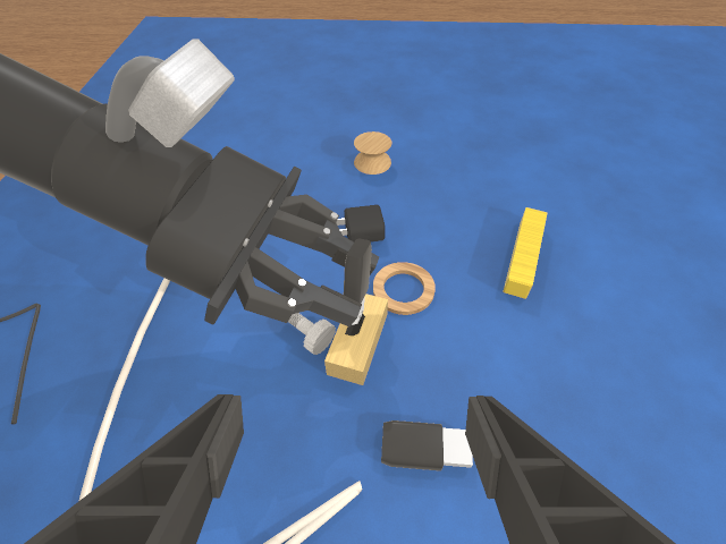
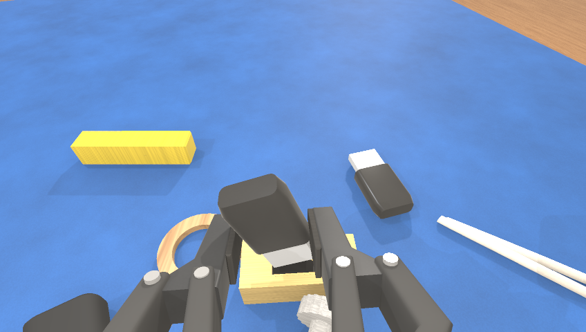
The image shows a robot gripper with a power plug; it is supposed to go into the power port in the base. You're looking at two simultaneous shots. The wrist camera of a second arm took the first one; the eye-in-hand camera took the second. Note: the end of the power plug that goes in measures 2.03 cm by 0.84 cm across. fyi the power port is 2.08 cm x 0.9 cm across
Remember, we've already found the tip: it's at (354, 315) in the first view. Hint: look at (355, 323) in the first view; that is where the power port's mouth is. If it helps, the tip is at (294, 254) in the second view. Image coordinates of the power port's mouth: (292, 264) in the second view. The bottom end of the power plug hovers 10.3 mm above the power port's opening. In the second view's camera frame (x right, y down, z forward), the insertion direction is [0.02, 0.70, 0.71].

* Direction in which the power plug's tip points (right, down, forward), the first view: [-0.06, 0.83, 0.55]
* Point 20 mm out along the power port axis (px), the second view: (292, 243)
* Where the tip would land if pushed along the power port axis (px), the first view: (355, 324)
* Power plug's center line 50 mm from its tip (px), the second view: (250, 195)
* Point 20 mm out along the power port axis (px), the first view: (355, 306)

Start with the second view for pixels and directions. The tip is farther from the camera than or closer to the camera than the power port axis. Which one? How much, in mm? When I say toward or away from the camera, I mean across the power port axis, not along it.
0 mm

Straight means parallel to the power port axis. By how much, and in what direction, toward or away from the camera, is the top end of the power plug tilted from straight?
2° toward the camera

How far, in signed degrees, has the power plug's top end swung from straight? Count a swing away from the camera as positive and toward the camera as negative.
-2°
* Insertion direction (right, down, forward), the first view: [0.01, 0.63, 0.78]
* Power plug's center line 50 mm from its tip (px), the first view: (358, 251)
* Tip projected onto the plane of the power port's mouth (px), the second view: (294, 265)

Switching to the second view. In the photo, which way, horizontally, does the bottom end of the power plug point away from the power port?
Right

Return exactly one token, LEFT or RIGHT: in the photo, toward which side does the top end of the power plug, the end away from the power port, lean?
LEFT

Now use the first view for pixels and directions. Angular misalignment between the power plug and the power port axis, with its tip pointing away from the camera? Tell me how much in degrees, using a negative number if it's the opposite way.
-17

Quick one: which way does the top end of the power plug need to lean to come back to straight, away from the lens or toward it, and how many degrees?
Toward the lens, 17°
